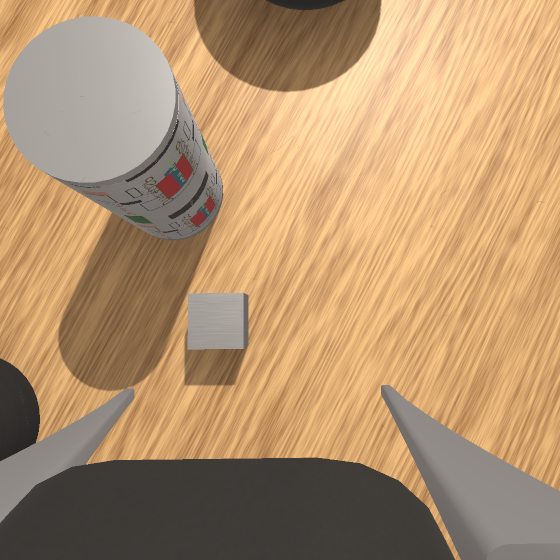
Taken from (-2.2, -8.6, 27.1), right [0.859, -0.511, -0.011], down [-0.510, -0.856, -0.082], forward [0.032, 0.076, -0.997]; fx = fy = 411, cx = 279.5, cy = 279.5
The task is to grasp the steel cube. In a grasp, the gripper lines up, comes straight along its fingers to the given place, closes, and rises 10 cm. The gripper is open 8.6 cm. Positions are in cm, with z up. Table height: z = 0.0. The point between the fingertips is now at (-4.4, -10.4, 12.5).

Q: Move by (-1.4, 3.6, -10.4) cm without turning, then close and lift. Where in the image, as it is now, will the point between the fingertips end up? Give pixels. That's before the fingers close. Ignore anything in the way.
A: (218, 319)

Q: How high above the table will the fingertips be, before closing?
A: 2.1 cm

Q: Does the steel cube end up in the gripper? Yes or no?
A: Yes
